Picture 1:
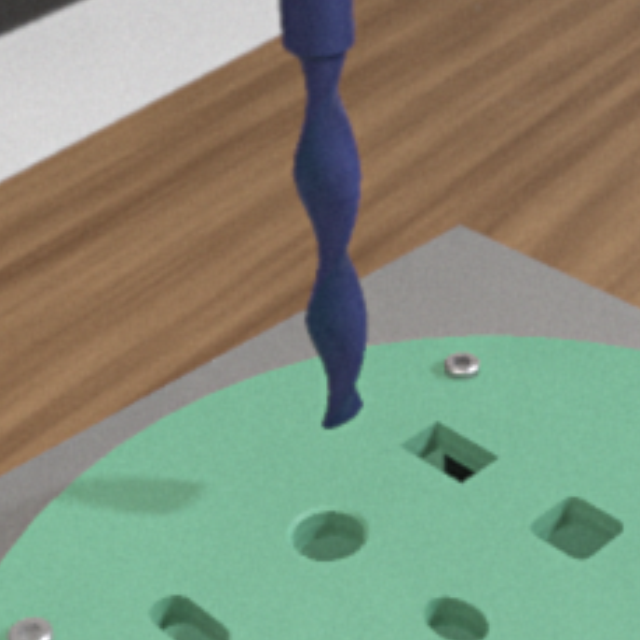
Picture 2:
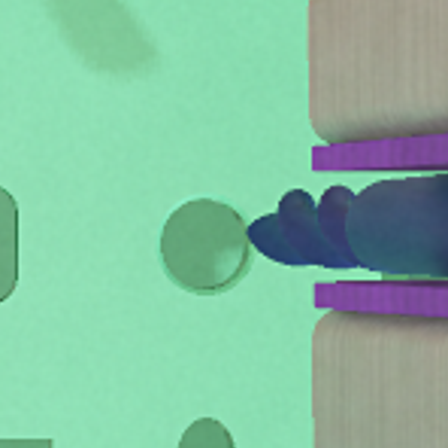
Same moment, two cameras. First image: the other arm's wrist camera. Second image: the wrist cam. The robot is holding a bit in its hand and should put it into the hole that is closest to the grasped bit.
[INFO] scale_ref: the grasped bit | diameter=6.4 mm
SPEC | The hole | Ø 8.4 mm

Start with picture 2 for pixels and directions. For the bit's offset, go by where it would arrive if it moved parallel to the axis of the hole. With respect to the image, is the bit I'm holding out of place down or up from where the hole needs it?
up

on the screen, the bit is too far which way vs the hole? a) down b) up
b

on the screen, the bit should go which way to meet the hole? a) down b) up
a

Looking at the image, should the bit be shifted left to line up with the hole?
Yes

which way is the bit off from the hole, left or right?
right
